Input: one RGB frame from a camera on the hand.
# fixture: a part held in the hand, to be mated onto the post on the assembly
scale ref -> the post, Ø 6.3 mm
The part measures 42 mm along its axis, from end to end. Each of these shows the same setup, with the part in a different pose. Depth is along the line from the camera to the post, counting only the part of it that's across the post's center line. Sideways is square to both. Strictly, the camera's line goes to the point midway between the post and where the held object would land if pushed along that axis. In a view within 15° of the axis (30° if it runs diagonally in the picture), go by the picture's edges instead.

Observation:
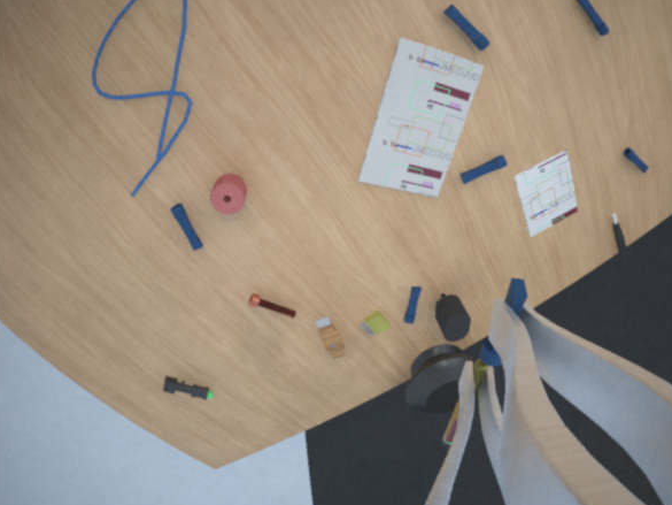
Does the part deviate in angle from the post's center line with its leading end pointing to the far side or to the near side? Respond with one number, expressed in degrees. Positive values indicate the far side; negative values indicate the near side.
0
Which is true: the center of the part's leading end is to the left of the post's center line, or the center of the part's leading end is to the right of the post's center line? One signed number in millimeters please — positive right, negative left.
3

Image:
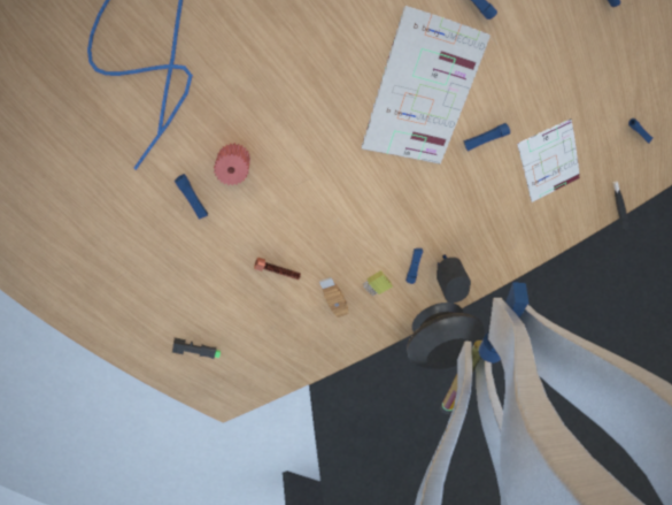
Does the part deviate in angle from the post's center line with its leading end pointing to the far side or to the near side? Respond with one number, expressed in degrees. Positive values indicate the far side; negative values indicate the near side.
-1
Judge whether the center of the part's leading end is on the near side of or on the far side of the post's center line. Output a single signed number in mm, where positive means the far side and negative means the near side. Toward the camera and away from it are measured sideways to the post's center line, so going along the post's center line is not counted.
-8
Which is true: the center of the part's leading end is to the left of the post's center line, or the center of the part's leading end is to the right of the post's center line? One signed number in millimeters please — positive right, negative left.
6

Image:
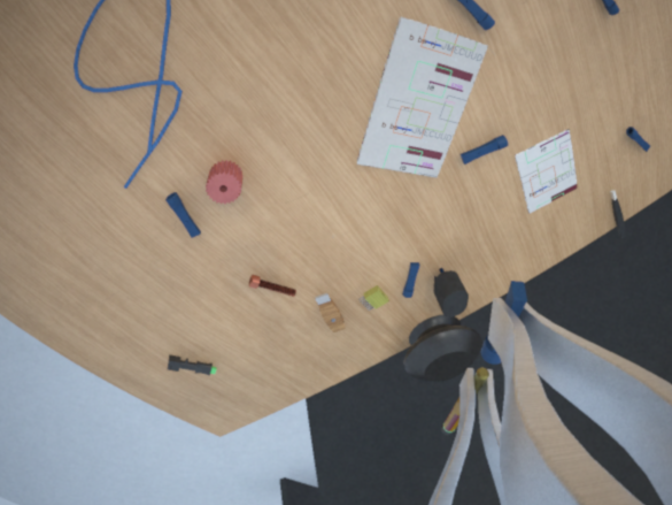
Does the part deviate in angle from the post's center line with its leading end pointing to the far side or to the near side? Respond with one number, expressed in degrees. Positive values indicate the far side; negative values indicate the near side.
-2
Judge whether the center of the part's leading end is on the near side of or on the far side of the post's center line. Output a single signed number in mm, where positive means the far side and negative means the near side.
2

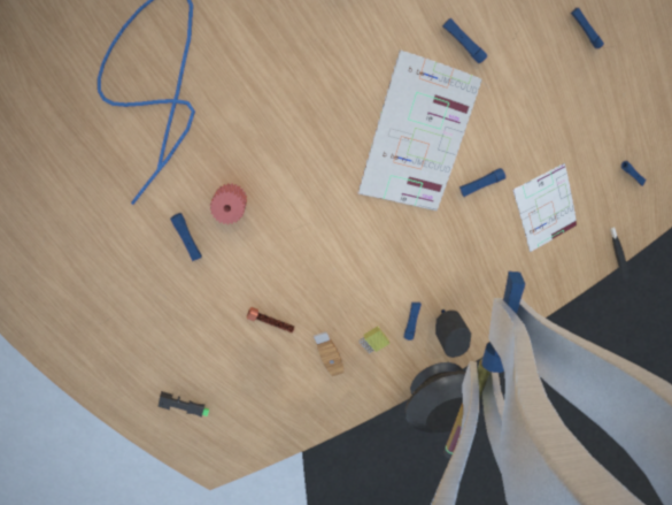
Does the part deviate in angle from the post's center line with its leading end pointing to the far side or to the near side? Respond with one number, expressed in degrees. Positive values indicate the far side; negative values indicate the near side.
-9
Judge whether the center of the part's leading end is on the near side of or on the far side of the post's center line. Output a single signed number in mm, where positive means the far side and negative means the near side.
-2
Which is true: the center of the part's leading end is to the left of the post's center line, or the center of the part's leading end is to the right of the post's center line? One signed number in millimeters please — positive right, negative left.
3
